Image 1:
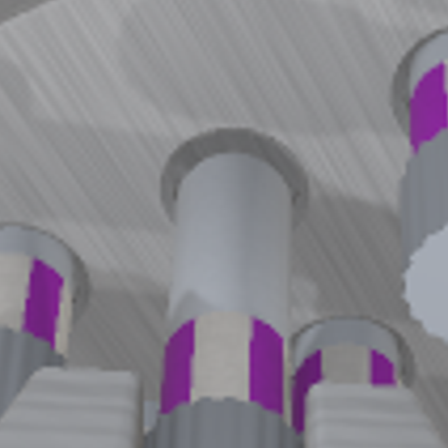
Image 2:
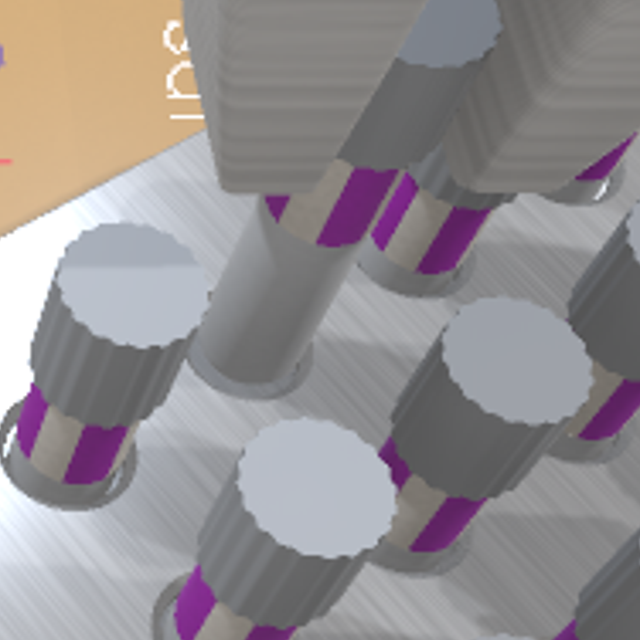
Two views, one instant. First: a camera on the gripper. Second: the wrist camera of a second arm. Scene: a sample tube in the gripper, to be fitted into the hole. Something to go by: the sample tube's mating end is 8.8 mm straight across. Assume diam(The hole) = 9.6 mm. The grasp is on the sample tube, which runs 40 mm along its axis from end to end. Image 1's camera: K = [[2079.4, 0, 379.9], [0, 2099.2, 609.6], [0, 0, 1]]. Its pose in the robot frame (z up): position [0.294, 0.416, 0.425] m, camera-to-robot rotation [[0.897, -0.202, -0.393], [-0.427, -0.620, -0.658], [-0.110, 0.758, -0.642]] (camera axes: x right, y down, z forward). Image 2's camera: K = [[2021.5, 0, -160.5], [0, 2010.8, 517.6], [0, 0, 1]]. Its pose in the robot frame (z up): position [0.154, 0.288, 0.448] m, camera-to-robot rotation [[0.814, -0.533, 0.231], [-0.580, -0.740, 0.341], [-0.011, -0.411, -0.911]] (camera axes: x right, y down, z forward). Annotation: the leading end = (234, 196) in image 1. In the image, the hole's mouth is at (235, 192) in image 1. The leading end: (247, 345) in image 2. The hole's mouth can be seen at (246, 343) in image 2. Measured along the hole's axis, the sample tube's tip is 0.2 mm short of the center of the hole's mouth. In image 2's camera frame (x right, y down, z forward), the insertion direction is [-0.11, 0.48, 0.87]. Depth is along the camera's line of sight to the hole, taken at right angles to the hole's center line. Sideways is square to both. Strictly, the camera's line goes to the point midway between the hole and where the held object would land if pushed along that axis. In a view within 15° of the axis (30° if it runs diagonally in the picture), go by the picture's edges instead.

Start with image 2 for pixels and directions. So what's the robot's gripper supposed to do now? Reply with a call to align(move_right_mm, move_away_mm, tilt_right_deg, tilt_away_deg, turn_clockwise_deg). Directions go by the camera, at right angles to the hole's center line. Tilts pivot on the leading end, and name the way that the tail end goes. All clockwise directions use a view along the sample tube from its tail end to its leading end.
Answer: align(-0.1, 0.2, 0, 0, 0)
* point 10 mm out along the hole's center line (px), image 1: (231, 272)
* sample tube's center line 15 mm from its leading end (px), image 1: (229, 320)
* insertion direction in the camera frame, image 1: [-0.02, -0.72, 0.69]
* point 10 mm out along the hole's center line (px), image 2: (282, 272)
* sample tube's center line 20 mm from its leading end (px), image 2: (323, 195)
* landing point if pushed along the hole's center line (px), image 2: (246, 346)
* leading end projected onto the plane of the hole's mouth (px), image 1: (234, 195)
